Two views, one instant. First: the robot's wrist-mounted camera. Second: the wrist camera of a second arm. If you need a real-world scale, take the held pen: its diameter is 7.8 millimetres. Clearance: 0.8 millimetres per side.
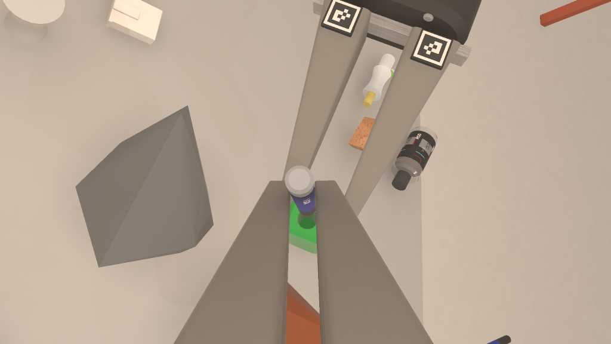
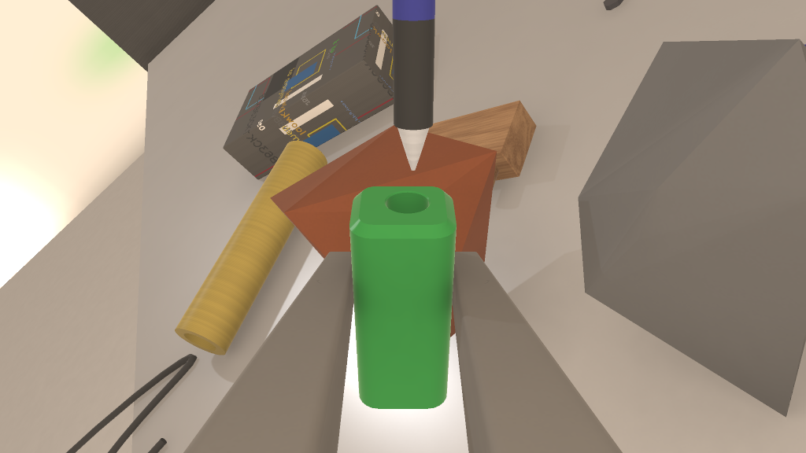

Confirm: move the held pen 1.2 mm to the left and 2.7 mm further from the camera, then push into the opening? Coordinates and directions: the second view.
Not yet. Tilt the held pen's tail end 6° nearer to the camera, pivoting on its leading end. Then make that move, and slide it straight in.
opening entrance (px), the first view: [307, 218]
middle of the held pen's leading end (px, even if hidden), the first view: [307, 209]
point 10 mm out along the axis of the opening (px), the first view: [307, 215]
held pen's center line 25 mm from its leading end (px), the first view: [306, 203]
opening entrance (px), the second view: [407, 201]
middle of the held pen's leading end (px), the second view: [413, 169]
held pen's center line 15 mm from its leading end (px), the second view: [413, 97]
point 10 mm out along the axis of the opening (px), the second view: [407, 160]
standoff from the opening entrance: 9.1 mm
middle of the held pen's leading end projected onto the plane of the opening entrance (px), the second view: [412, 208]
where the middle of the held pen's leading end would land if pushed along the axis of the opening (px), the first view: [307, 212]
